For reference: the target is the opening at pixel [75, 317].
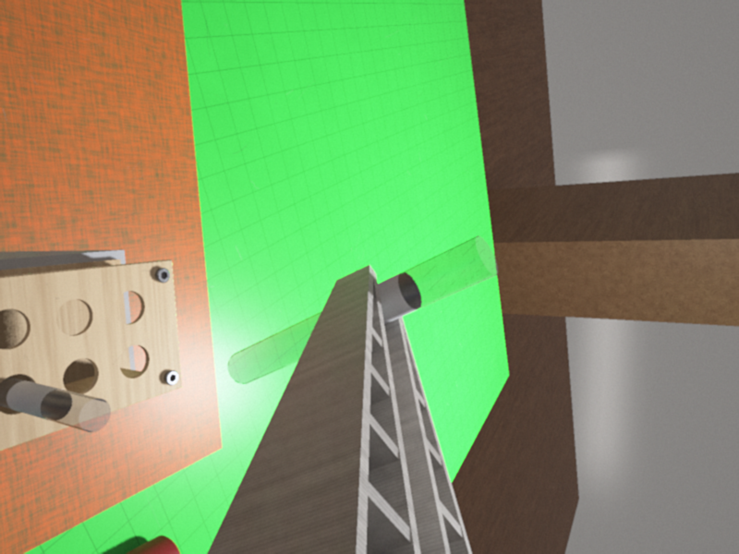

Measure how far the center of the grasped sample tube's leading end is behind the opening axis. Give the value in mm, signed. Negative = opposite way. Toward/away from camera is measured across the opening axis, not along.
5.9
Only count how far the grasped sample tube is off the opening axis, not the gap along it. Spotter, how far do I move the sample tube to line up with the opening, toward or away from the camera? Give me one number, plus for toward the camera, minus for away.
+5.9 mm
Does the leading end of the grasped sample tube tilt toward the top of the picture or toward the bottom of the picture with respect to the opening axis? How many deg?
23° down
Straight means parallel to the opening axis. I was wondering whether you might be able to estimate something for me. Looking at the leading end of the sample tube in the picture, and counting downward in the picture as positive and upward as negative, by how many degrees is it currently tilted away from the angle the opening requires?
+23°
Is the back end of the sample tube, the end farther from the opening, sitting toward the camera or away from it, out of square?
Toward the camera
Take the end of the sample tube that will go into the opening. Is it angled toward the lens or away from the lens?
Away from the lens
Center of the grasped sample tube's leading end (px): (239, 369)
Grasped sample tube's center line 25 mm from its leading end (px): (308, 337)
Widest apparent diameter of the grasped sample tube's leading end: 29 px
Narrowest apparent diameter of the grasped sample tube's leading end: 22 px
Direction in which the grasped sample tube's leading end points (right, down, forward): [-0.78, 0.39, 0.49]
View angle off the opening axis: 30°
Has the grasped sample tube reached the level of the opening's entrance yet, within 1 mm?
No
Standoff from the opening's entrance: 69.5 mm
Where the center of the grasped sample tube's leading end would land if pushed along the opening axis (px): (86, 346)
